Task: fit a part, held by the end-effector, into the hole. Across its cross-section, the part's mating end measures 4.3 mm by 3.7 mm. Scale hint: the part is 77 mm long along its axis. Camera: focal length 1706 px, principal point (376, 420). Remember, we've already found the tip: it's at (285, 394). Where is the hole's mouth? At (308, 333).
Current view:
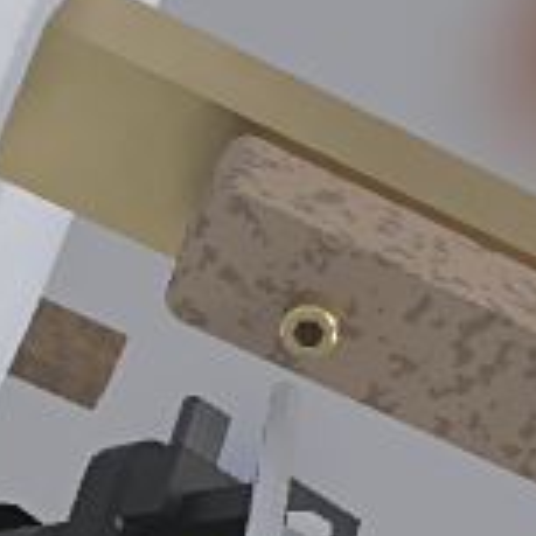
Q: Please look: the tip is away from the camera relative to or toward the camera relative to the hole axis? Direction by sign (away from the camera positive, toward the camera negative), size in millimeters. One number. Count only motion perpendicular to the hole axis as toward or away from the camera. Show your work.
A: Tip at (285, 394), hole at (308, 333)
Gap along the axis ≈ 20.3 mm
Pushed straight in, it lands at (296, 329)
Its miss has a component of 2.1 px toward the camera
Scale that way ≈ 6.53 px/mm
Offset = 2.1 / 6.53 = 0.3 mm
So: -0.3
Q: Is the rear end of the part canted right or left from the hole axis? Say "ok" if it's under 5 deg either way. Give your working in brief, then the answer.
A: Tip at (285, 394)
30 mm back along its center line: (267, 511)
If it were straight, that would be at (266, 513)
The difference has a component of 0.5 px right
At about 8.86 px/mm, that's 0.5 / 8.86 = 0.1 mm
Its rear end leans asin(0.1 / 30) = 0° that way
So: ok
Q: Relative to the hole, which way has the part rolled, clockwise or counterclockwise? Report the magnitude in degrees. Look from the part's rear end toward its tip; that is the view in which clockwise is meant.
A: Unclear from this view: probably between 8 deg clockwise and 22 deg counterclockwise. I'd look again from closer, or from another side.
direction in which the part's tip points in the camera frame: [0.02, -0.46, 0.89]
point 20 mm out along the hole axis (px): (299, 397)
